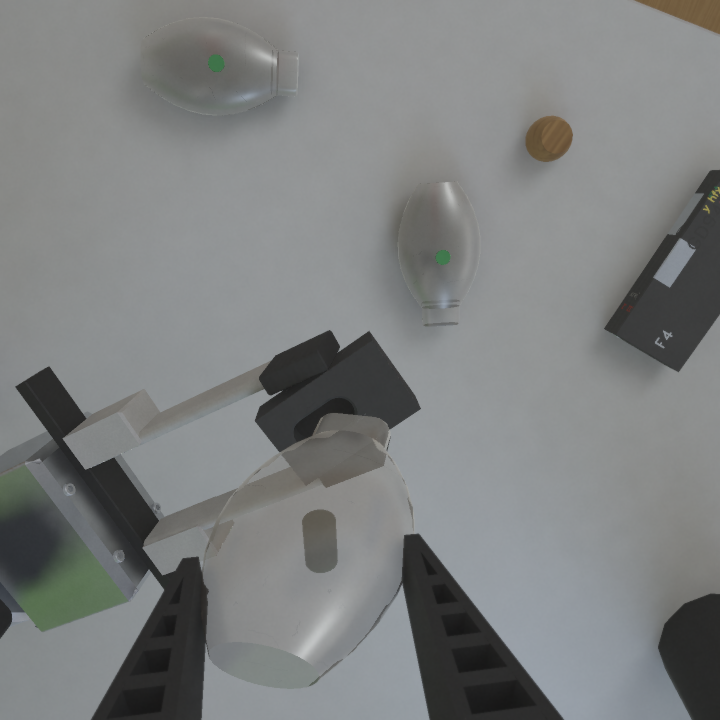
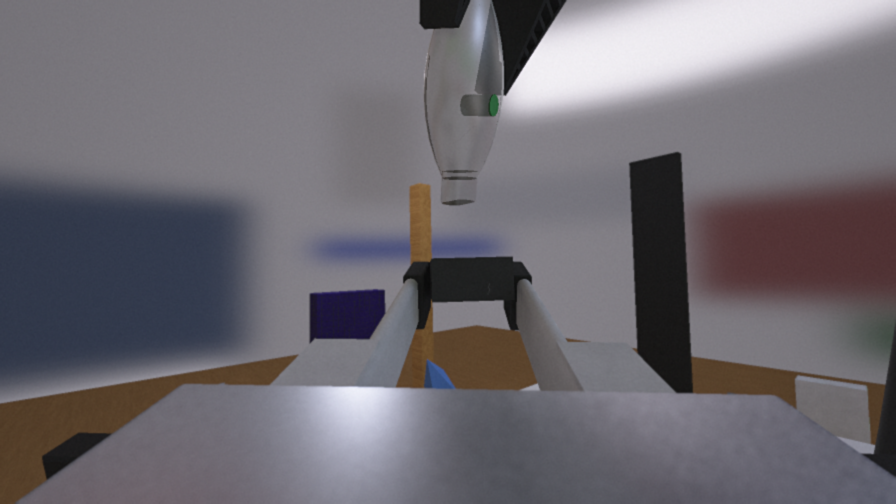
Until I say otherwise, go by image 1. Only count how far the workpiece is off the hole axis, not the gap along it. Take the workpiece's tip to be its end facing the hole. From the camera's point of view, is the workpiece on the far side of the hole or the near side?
The near side

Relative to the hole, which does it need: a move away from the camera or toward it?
away

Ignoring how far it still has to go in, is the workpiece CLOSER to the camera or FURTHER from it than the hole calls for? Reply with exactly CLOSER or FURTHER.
CLOSER

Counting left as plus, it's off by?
-9.9 mm

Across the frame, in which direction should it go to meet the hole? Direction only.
left

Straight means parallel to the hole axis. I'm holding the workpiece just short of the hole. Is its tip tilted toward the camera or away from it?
Toward the camera.

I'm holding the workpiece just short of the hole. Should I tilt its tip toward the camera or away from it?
Away from the camera.

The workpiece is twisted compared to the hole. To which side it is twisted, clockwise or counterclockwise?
Clockwise

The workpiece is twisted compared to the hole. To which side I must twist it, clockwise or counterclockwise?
Counterclockwise

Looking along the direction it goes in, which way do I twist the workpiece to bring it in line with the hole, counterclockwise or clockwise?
Twist it 35° counterclockwise.

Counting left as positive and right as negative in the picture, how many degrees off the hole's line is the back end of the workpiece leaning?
15°

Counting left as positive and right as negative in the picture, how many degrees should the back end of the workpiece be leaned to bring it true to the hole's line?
-15°

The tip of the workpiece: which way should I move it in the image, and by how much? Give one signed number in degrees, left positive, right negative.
15°
